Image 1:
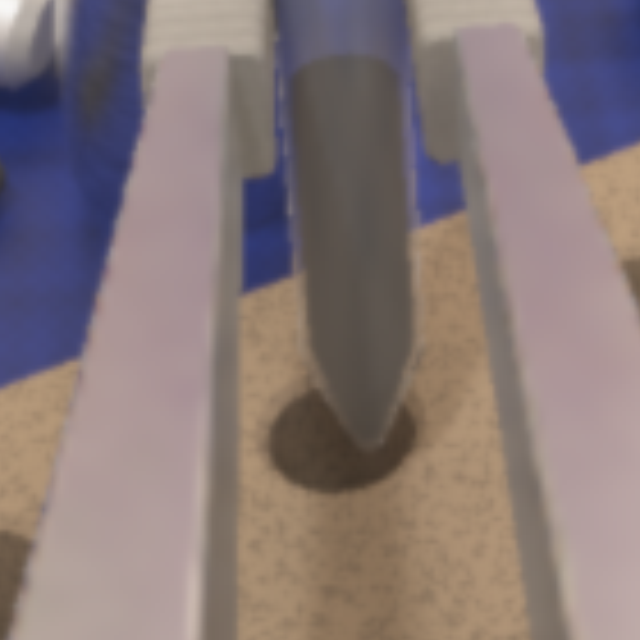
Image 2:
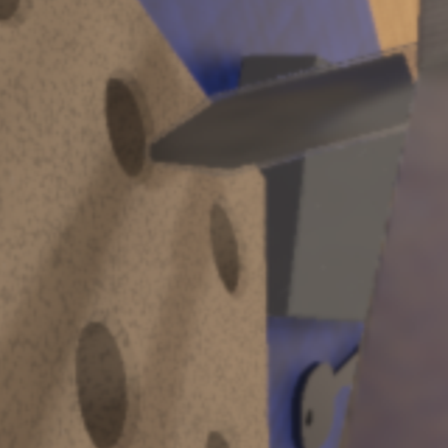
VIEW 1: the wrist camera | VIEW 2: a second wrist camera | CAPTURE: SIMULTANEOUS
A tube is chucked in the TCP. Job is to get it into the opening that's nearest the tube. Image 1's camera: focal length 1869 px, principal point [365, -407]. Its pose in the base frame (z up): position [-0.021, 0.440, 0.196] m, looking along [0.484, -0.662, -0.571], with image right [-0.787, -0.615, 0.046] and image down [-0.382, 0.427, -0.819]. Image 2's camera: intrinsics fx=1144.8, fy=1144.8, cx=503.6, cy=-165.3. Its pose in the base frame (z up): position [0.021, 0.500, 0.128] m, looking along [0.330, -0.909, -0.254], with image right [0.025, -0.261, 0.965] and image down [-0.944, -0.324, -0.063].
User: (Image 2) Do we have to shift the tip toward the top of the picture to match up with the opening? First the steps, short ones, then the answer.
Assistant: Tip at [147, 154], opening at [131, 125]
Gap along the axis ≈ 2.2 mm
Pushed straight in, it lands at [131, 159]
Its miss has a component of 32.9 px toward the bottom of the picture
Scale that way ≈ 7.72 px/mm
Offset = 32.9 / 7.72 = 4.3 mm
So: yes
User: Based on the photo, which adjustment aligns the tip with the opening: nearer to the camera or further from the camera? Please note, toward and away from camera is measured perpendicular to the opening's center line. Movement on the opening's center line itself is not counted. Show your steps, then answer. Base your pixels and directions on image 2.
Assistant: Image 2: tip at [147, 154], opening at [131, 125]
Image 1: tip at [368, 438], opening at [340, 426]
Let g be the gap along the axis, d the offset away from image 2's camera, and s the offset downward in image 2
s ≈ 4.3 mm
In image 2 it looks 1.1 mm out along the axis: 0.93 g + 0.37 d - 0.01 s = 1.1
In image 1 it looks 2.3 mm across the axis (right is positive): 0.53 d + 0.85 s = 2.3
Solving: g = 2.2 mm, d = -2.6 mm
So: further
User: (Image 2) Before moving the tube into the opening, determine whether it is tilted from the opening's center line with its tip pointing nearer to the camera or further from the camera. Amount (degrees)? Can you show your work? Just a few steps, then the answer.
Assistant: If it were straight, the tube would be seen about 68° from end-on
It's seen about 70° from end-on
Its rear end leans 70 - 68 = 2° further from the camera, so its tip points nearer to the camera
So: nearer, 2°
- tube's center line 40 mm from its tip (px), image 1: [341, 33]
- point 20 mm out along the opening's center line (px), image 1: [318, 239]
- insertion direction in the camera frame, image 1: [0.09, 0.94, 0.31]
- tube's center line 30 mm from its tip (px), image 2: [370, 96]
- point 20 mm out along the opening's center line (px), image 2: [275, 83]
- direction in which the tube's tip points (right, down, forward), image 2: [-0.97, 0.25, -0.01]
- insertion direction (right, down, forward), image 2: [-0.96, 0.28, 0.02]
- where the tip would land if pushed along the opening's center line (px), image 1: [370, 458]
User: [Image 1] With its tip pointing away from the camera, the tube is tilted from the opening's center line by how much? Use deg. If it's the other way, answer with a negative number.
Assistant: -1
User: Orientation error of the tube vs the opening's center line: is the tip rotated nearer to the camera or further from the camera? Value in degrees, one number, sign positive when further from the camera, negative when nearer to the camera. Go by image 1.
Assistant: -1
